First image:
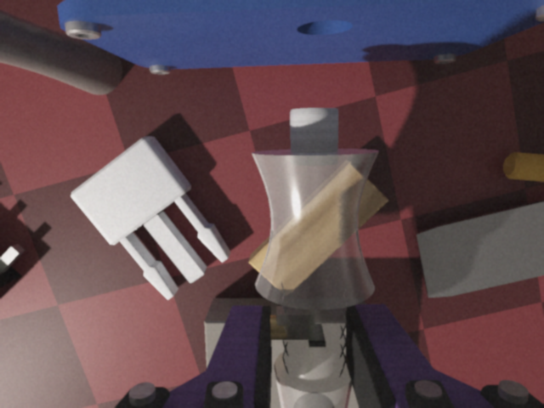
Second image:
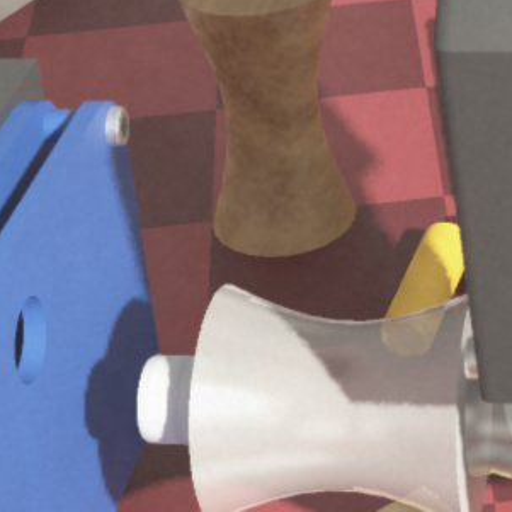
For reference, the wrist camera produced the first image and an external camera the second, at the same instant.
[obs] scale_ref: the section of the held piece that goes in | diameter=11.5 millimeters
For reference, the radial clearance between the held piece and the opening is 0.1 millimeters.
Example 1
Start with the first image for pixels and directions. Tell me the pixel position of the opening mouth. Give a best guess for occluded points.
[324, 28]
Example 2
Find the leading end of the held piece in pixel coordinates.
[314, 109]
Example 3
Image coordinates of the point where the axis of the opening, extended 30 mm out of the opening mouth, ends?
[325, 169]
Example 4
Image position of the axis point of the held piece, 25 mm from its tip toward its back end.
[314, 211]
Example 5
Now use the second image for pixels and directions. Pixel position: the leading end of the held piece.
[150, 398]
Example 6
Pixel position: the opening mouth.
[30, 340]
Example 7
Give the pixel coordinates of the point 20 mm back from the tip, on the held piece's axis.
[295, 403]
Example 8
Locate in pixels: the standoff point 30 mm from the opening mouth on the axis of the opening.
[246, 344]
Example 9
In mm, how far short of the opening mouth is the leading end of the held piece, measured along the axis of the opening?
16 mm
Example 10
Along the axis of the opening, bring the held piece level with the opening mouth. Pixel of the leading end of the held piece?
[35, 395]
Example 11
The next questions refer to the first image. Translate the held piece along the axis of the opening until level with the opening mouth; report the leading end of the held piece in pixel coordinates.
[313, 37]
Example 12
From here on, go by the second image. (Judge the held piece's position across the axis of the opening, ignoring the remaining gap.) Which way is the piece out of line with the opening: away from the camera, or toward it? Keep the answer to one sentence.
It is out of line away from the camera.
